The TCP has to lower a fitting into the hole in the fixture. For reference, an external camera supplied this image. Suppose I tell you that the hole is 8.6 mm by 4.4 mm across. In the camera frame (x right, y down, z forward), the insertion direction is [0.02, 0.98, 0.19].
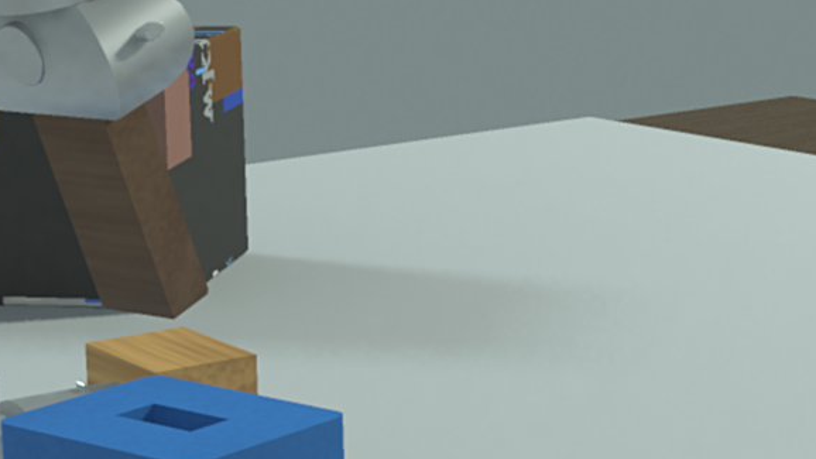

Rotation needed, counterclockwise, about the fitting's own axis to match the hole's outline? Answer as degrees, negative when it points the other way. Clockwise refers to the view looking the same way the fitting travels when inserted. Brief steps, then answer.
Across its bottom, its midline runs from (139, 314) to (173, 289)
Matched to the hole, that would run from (140, 314) to (172, 289)
So it's rolled about 2° clockwise
Answer: 2
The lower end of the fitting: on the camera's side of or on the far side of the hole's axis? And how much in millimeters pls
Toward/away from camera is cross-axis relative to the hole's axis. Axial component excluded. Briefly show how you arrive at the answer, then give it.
Bottom at (156, 301), hole at (171, 417)
Gap along the axis ≈ 9.8 mm
Pushed straight in, it lands at (161, 421)
Its miss has a component of 3.4 px towards the camera
Scale that way ≈ 3.31 px/mm
Offset = 3.4 / 3.31 = 1.0 mm
Answer: 1.0 mm to the camera's side
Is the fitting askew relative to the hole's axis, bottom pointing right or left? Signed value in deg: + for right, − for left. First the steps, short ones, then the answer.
Bottom at (156, 301)
20 mm back along its center line: (75, 75)
If it were straight, that would be at (145, 51)
The difference has a component of 70.1 px left
At about 13.12 px/mm, that's 70.1 / 13.12 = 5.3 mm
Its top leans asin(5.3 / 20) = 15° that way, so its bottom points right
Answer: 15
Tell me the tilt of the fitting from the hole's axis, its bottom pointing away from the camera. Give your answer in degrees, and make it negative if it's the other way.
12
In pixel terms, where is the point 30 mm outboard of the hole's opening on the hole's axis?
(156, 47)
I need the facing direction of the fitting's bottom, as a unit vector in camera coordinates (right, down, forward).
[0.25, 0.87, 0.41]
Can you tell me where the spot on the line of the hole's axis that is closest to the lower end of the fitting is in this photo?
(166, 298)
